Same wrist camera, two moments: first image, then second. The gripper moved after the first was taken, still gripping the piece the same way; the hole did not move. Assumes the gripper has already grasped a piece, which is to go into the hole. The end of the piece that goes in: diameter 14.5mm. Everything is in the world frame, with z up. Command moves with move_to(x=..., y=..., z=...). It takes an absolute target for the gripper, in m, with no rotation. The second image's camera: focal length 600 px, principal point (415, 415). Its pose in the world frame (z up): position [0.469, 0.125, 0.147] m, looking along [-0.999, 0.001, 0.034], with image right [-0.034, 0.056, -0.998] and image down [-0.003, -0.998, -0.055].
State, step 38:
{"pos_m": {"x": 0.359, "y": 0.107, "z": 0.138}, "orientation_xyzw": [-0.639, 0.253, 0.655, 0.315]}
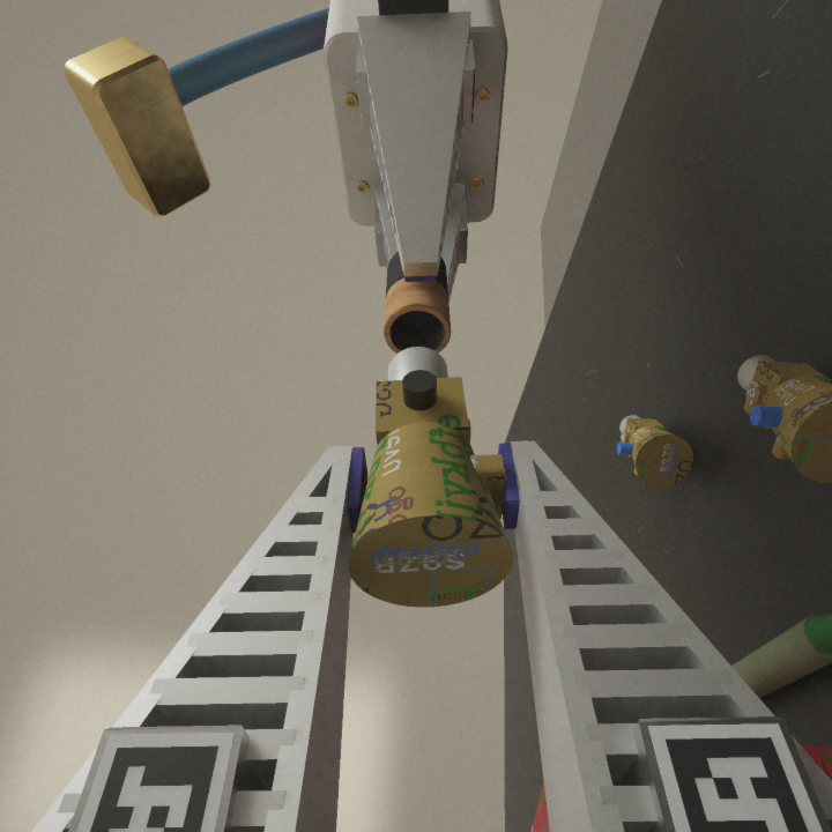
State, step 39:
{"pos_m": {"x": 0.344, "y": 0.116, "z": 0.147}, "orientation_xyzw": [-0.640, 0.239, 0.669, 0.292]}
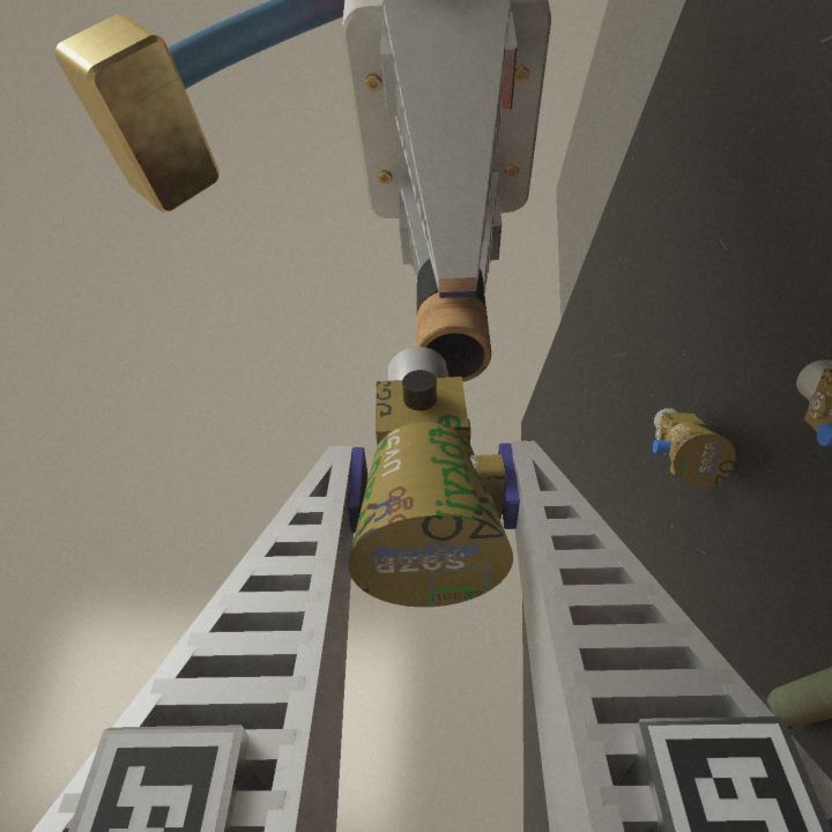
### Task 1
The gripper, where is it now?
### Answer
{"x": 0.344, "y": 0.116, "z": 0.147}

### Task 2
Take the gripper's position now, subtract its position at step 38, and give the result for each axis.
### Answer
{"x": -0.015, "y": 0.009, "z": 0.009}

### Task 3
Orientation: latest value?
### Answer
[-0.640, 0.239, 0.669, 0.292]
